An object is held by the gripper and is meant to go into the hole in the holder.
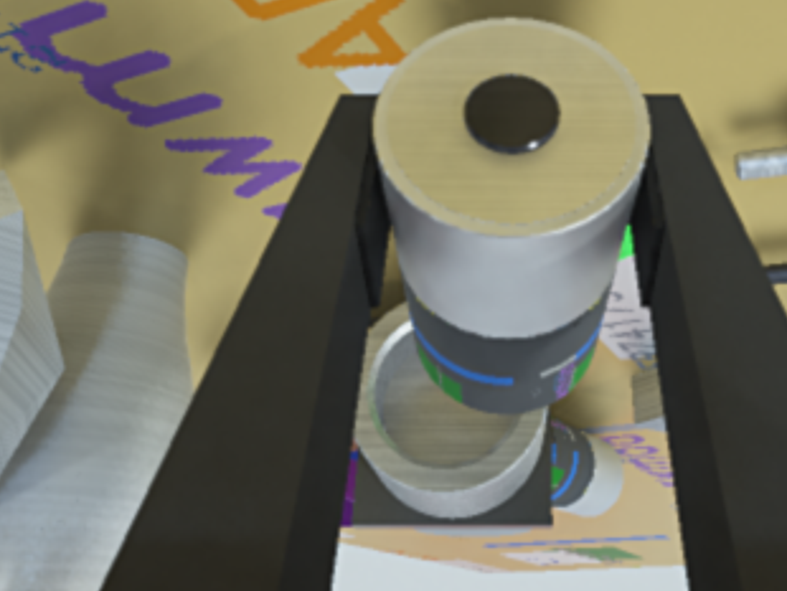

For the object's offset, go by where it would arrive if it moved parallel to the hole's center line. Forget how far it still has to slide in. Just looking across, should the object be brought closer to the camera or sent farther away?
farther away
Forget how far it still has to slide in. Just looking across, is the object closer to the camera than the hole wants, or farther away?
closer
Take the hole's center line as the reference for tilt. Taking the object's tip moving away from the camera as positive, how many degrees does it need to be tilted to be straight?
3°
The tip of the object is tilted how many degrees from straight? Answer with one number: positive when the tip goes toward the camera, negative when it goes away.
+3°
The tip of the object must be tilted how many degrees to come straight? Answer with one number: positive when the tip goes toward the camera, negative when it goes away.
-3°
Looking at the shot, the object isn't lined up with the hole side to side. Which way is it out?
Right
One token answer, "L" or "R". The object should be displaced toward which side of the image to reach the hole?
L
